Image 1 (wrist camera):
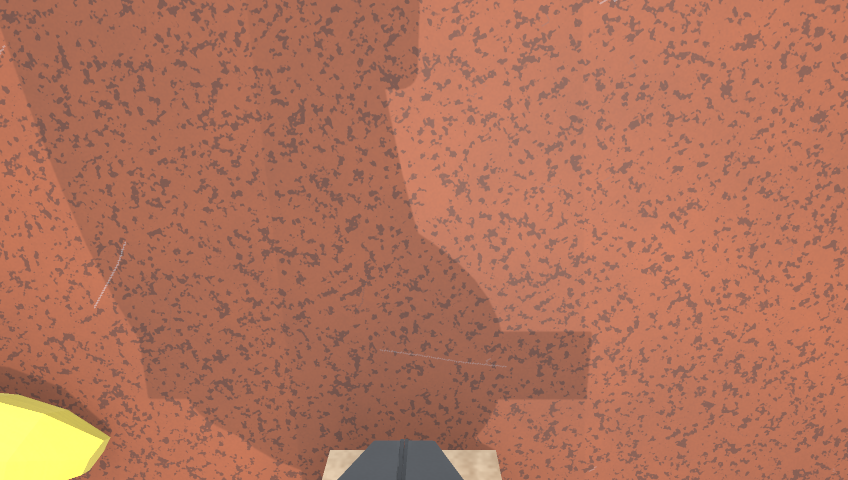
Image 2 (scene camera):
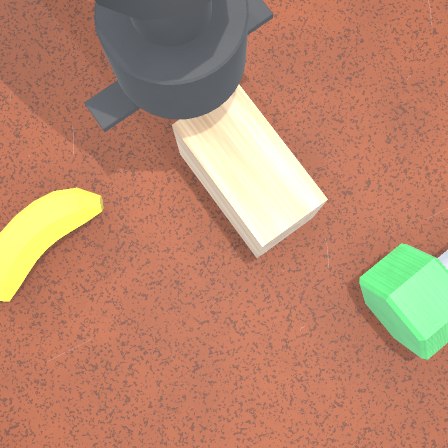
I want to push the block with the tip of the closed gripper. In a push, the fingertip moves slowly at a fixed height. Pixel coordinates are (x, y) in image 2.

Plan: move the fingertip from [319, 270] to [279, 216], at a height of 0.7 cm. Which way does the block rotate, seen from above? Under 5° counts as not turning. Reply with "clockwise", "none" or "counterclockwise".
none
